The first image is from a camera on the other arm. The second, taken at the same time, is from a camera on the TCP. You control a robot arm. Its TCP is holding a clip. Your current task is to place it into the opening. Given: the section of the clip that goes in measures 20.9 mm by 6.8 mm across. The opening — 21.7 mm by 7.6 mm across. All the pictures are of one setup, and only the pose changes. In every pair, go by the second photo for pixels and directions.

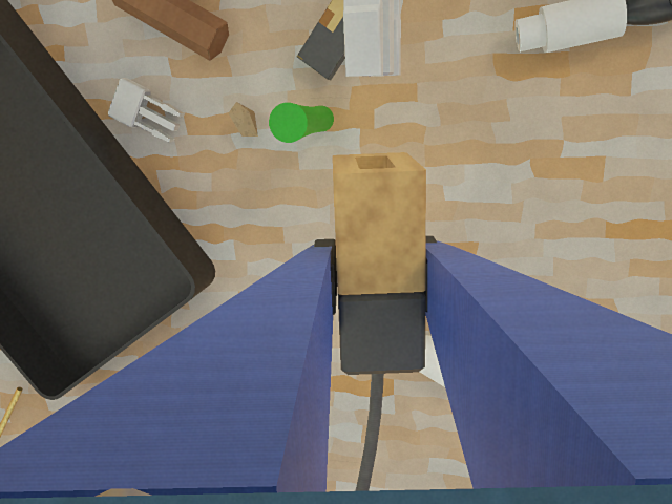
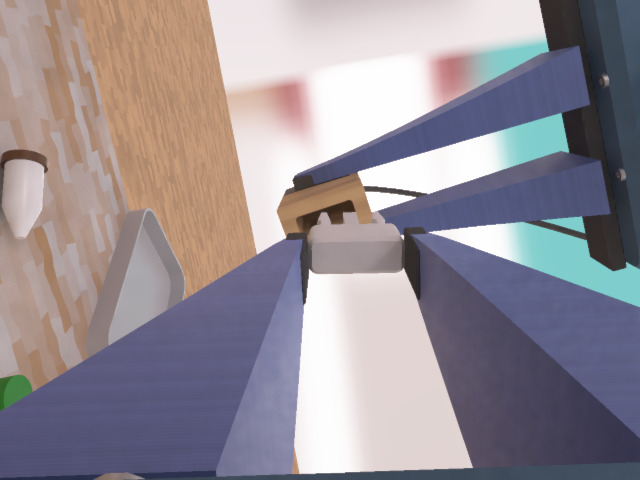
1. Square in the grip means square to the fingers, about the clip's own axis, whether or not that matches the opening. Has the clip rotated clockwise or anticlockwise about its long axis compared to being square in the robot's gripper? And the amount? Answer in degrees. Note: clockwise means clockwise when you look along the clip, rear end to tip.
clockwise, 2°

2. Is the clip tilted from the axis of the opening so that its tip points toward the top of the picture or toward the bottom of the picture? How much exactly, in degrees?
0°

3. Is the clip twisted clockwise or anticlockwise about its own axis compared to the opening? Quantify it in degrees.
clockwise, 18°

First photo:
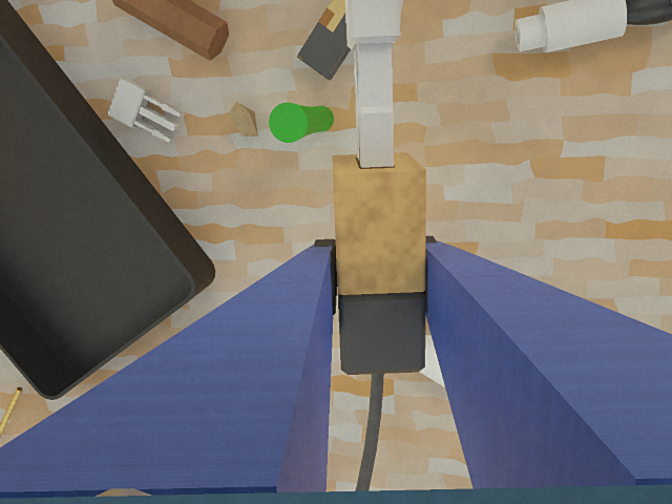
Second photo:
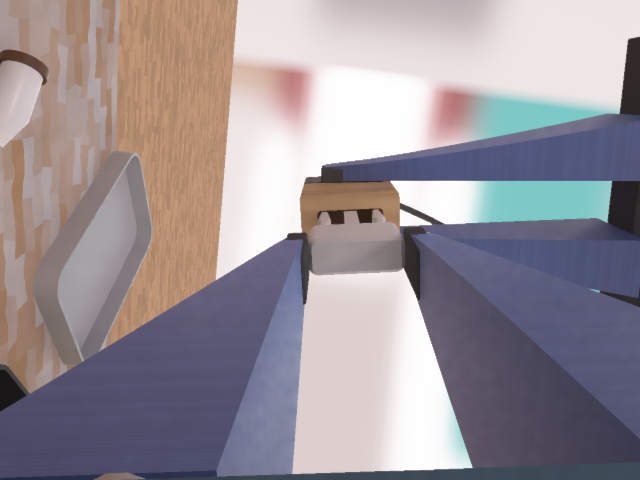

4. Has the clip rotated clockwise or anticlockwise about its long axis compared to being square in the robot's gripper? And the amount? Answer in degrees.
0°

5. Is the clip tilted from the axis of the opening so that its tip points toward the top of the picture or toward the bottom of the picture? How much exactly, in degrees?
0°

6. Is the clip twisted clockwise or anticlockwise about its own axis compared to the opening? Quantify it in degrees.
0°

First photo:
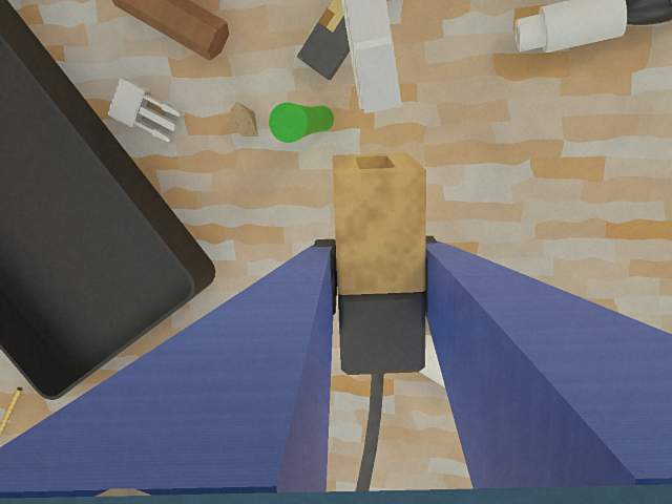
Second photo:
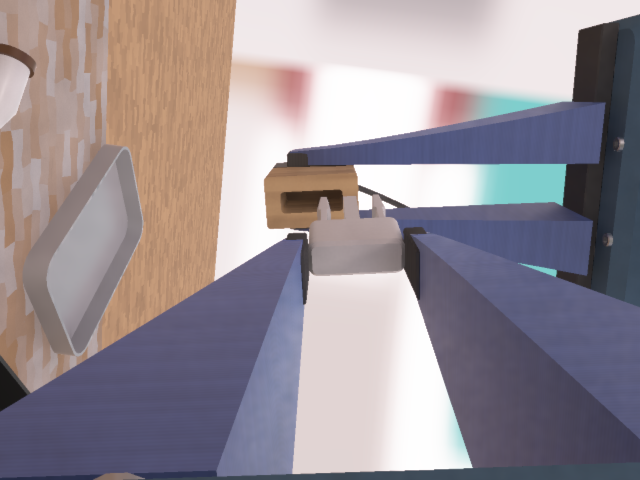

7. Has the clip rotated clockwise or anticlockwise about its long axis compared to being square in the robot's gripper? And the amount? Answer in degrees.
0°

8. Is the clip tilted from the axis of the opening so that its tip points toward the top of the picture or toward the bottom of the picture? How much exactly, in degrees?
up, 8°

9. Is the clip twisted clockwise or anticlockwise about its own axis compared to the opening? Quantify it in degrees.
0°

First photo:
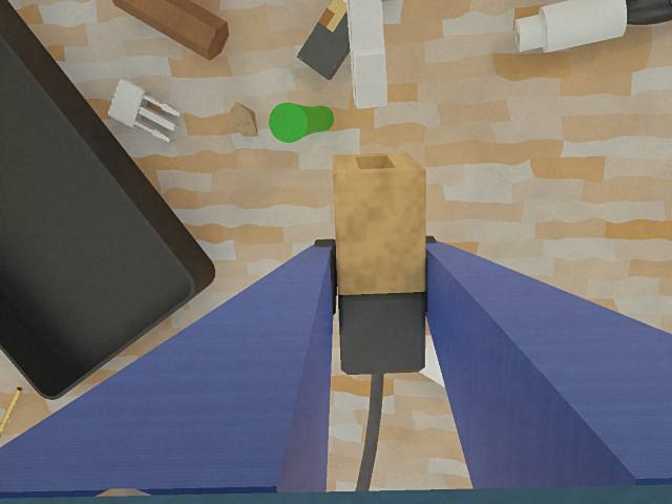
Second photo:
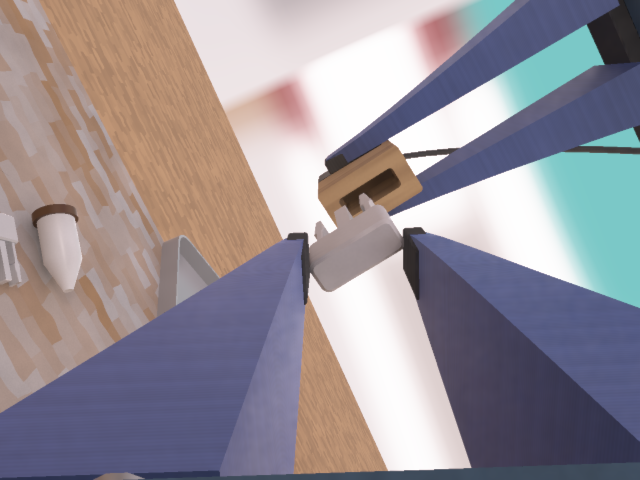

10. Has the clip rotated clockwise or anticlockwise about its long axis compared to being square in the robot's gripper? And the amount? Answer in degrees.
anticlockwise, 30°

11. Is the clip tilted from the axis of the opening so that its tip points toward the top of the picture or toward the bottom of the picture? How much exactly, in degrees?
up, 2°

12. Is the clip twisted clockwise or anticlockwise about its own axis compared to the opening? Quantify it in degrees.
0°

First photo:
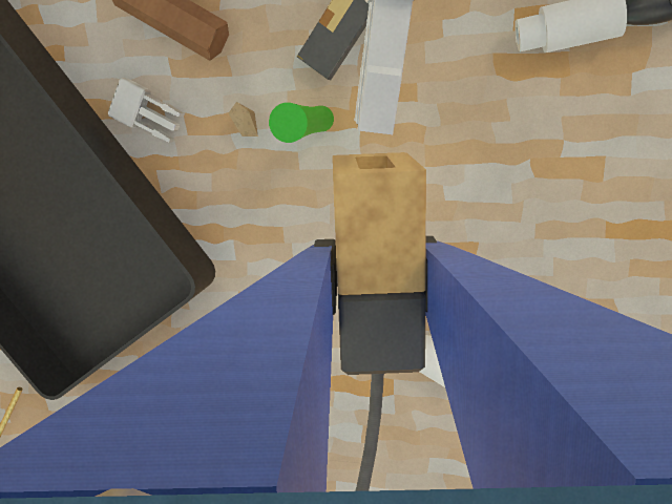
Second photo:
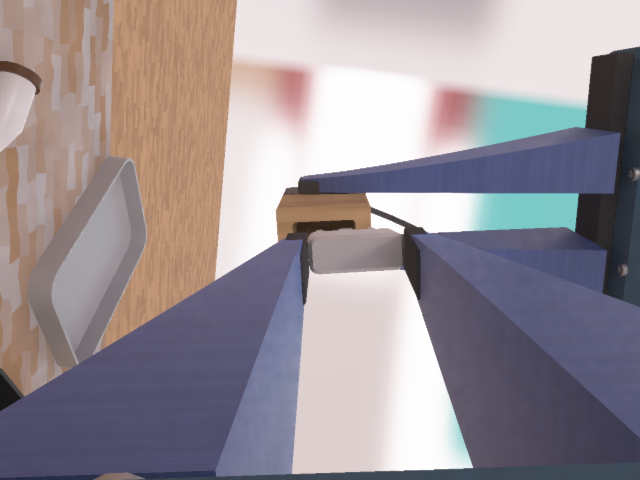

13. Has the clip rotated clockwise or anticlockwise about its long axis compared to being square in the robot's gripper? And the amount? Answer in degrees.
0°

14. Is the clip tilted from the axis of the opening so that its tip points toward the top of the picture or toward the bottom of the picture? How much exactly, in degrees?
down, 9°

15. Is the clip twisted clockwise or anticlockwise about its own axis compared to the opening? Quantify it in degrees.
0°

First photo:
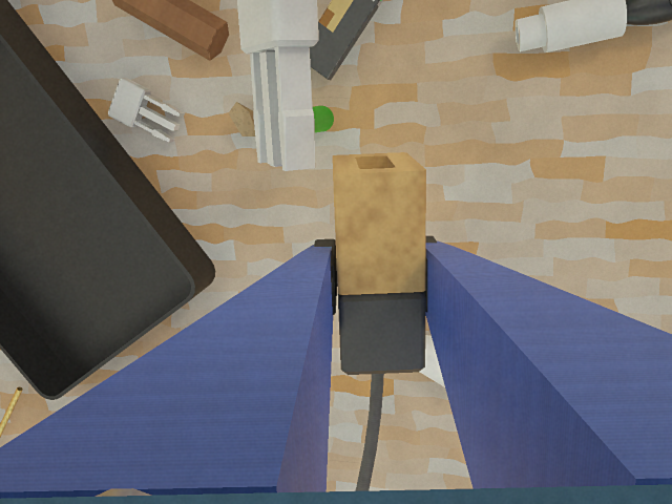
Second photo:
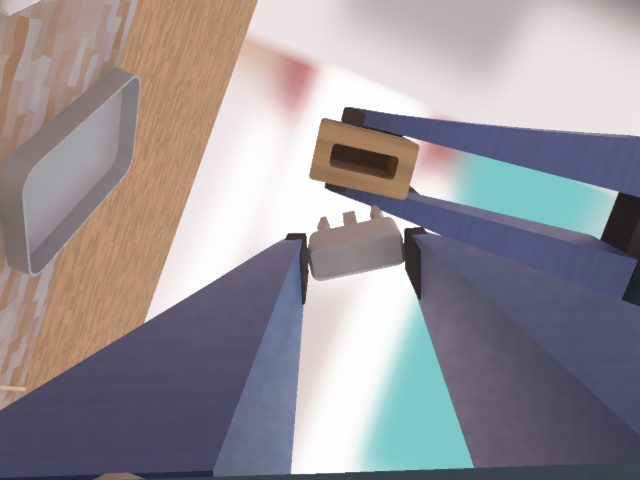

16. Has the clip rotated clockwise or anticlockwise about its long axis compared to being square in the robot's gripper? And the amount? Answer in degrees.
anticlockwise, 9°

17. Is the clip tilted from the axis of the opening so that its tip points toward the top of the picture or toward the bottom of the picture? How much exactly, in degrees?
0°

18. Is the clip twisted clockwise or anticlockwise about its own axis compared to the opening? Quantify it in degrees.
anticlockwise, 25°
